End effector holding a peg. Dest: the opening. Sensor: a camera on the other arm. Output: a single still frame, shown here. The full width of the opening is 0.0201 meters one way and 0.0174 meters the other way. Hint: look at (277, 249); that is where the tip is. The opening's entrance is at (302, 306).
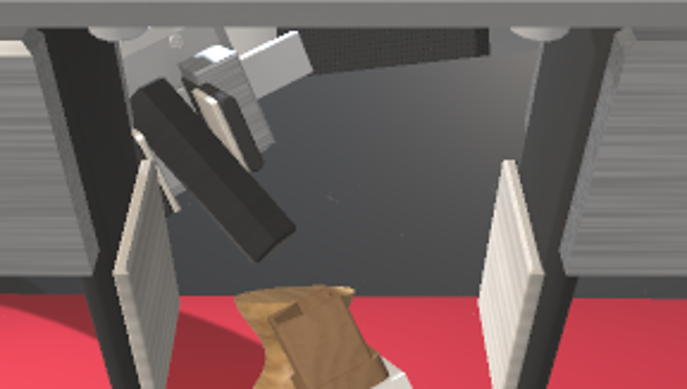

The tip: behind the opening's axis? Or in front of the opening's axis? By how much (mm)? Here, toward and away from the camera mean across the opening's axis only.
Unclear from this view: somewhere between 4 mm behind and 19 mm behind. I'd look again from closer, or from another side.

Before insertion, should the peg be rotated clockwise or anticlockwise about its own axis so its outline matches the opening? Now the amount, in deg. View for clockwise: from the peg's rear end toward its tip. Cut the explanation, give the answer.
clockwise, 2°

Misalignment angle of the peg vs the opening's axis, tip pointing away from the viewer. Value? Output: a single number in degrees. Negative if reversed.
-14

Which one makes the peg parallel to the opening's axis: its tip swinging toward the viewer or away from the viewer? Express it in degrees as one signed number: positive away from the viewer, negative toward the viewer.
+14

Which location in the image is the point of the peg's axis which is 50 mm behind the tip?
(160, 117)

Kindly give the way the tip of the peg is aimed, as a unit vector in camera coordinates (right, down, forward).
[0.66, 0.75, -0.02]

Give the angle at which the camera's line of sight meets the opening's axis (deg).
79°

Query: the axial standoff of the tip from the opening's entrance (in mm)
17 mm

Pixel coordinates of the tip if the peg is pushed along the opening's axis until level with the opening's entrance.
(303, 301)

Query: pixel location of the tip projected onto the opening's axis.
(275, 253)
